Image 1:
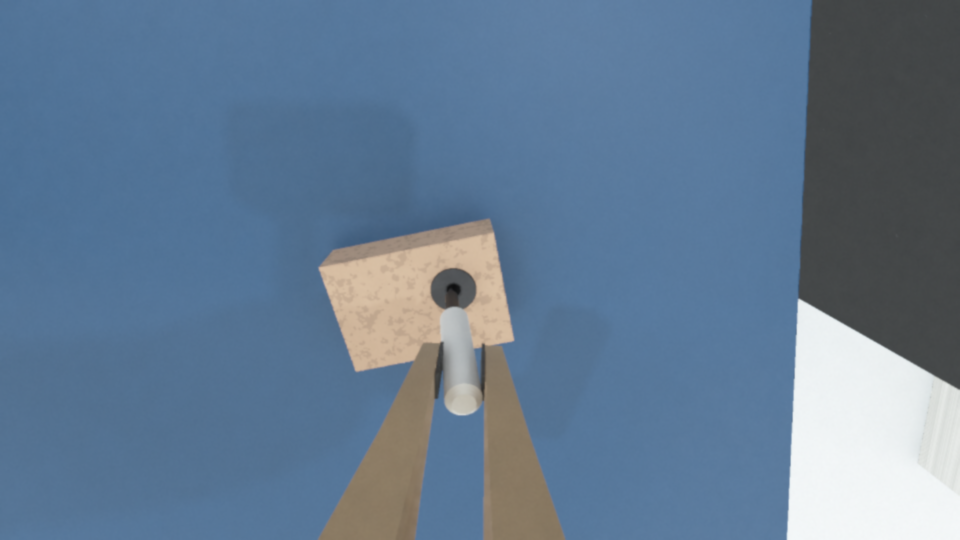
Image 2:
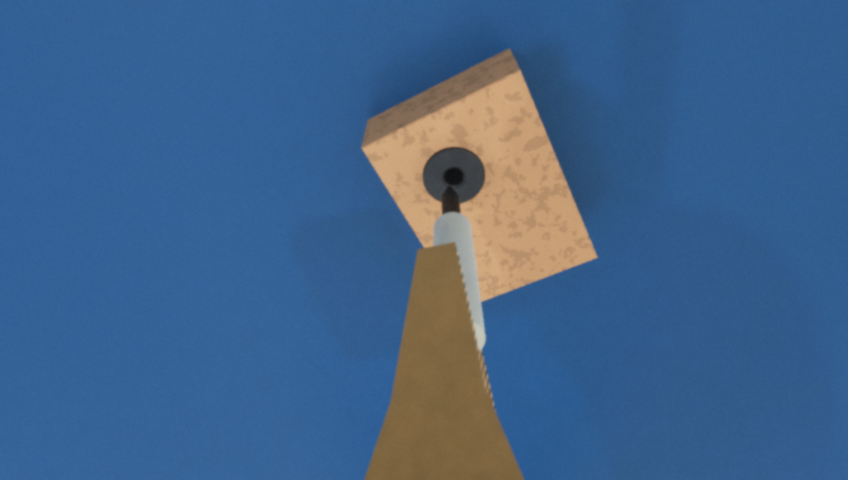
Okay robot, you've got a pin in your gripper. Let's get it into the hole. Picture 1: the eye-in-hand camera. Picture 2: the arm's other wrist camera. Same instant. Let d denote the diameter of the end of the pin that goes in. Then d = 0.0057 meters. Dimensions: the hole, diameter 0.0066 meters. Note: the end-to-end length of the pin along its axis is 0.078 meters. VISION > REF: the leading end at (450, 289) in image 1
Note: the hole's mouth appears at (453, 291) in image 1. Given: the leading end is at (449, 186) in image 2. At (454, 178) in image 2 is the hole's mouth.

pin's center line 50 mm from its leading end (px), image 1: (457, 350)
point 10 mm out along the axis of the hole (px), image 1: (453, 300)
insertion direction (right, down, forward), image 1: [-0.05, -0.36, 0.93]
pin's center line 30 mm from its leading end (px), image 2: (452, 231)
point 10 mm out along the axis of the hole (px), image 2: (455, 192)
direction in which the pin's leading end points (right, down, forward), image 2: [0.01, -0.51, 0.86]
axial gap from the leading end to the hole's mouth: 2.7 mm
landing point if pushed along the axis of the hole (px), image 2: (449, 182)
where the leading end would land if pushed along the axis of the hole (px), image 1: (450, 286)
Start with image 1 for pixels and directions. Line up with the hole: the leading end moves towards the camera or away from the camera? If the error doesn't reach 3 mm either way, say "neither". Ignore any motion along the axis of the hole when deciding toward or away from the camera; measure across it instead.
neither
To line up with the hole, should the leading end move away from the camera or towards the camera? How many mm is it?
away, 2.0 mm
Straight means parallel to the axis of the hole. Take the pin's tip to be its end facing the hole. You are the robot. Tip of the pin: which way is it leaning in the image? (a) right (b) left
b
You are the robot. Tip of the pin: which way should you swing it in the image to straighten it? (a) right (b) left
a
